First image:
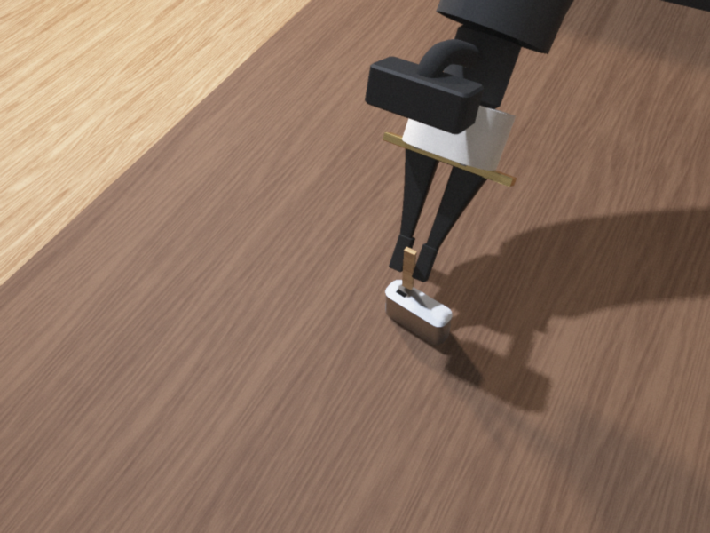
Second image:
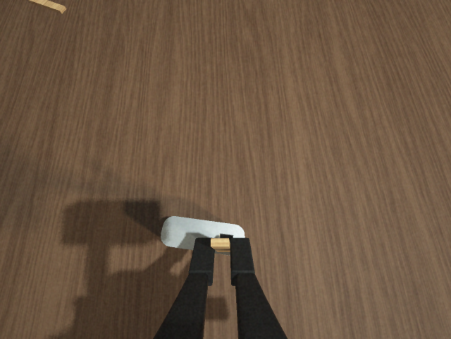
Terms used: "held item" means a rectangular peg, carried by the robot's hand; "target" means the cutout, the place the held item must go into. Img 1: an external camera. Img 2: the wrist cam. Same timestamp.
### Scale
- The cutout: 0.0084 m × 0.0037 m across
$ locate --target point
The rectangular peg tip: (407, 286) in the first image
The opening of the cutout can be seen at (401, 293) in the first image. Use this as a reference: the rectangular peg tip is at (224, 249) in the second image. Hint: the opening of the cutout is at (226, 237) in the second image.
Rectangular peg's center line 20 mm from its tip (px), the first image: (408, 270)
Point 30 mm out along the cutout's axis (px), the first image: (402, 268)
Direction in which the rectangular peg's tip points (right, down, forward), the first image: [0.02, 0.58, 0.81]
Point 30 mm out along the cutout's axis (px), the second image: (225, 233)
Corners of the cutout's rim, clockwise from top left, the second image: (220, 233), (232, 235), (232, 241), (219, 239)
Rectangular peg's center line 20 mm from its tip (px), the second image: (222, 246)
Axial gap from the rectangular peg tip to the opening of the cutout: 0.2 cm
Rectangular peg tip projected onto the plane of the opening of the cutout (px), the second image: (224, 249)
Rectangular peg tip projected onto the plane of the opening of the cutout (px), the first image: (407, 287)
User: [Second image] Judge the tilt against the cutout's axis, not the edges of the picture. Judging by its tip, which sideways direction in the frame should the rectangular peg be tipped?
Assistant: Left
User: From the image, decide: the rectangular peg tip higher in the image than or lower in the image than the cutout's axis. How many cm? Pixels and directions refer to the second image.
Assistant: 0.7 cm lower
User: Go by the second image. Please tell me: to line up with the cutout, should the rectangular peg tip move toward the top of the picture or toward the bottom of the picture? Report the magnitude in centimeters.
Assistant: 0.7 cm up
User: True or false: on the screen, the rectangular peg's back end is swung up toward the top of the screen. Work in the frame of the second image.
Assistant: True
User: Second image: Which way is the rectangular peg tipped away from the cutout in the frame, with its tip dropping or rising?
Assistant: dropping
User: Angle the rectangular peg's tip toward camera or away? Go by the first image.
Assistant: toward
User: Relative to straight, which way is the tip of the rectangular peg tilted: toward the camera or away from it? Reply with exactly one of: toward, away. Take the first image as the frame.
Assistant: away
